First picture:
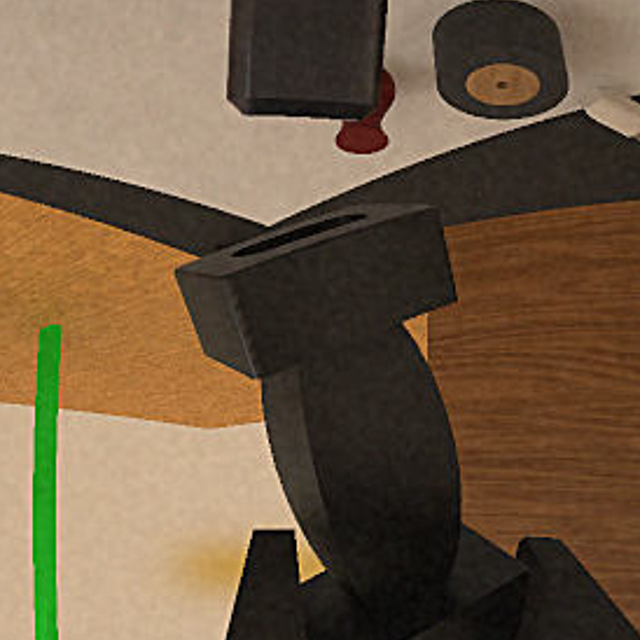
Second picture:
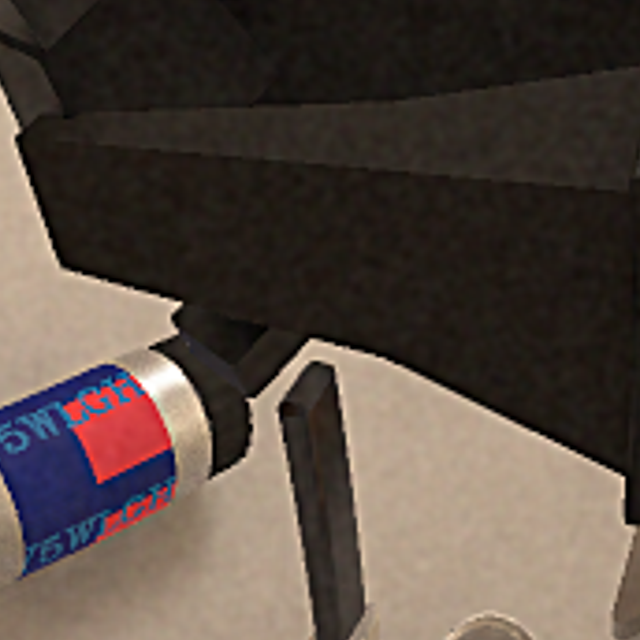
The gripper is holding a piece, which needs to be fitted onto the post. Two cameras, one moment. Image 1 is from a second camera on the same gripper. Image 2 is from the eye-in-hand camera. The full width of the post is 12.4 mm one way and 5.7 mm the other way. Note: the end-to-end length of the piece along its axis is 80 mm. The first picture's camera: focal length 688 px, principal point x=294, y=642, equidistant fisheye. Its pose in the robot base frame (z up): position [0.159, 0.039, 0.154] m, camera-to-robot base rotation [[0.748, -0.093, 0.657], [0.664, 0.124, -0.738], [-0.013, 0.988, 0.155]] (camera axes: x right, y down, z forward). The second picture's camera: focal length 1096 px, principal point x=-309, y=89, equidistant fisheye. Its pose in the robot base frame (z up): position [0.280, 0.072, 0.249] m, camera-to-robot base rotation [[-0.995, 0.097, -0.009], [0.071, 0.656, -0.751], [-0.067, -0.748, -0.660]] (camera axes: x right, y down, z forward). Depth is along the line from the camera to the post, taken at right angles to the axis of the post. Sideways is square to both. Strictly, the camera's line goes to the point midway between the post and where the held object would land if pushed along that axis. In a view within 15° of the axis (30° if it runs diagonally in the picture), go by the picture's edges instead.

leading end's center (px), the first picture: x=300, y=233
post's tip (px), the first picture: x=302, y=117
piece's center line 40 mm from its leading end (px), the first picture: x=392, y=569
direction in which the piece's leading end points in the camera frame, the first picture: [-0.28, -0.71, -0.65]
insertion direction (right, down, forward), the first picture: [0.05, -0.75, -0.66]
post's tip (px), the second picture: x=305, y=381
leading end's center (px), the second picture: x=272, y=323
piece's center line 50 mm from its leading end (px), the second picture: x=132, y=85
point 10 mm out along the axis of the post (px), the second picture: x=295, y=328
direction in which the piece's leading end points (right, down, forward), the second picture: [0.63, 0.68, 0.37]
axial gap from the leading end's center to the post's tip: 11 mm
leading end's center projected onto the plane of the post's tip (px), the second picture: x=283, y=381
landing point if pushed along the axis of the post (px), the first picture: x=306, y=119

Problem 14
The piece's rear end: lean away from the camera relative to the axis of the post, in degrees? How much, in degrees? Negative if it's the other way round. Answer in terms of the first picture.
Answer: +1

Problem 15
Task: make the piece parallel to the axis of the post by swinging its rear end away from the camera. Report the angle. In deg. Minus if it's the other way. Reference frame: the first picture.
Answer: -1

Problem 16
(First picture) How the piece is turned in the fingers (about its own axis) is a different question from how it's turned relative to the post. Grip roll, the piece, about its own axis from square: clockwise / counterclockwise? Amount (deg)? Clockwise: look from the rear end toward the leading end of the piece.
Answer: clockwise, 23 degrees

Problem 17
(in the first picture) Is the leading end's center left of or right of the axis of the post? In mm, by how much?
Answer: 0 mm

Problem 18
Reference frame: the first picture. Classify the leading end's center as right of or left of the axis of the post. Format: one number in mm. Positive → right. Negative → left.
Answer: 0

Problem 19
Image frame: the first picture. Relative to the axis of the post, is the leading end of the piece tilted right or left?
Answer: left

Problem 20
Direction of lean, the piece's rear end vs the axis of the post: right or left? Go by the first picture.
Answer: right

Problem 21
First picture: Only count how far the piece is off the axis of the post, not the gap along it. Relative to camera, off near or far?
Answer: Far

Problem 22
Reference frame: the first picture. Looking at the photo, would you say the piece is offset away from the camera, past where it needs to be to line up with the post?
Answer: Yes

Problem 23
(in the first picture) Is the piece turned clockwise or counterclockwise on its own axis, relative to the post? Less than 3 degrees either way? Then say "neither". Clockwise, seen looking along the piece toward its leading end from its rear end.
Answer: clockwise
